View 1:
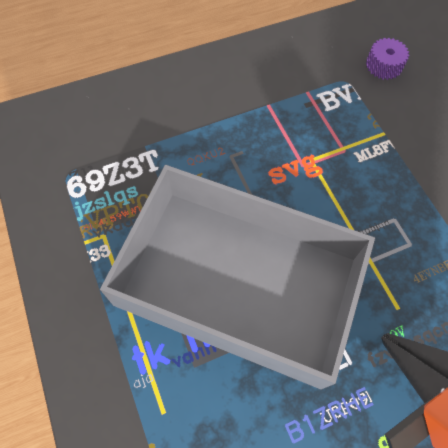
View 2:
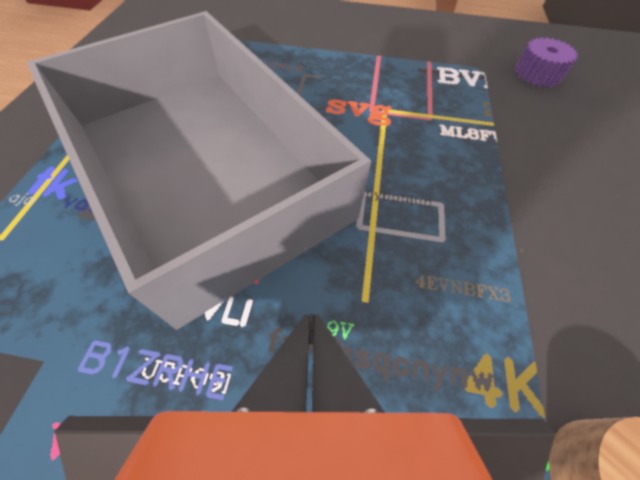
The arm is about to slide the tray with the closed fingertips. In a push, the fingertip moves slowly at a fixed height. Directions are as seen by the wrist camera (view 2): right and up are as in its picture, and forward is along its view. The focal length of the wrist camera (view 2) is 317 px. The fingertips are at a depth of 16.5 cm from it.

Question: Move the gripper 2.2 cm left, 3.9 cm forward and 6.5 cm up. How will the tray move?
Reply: It slides, and turns counterclockwise by about 10° (seen from above).
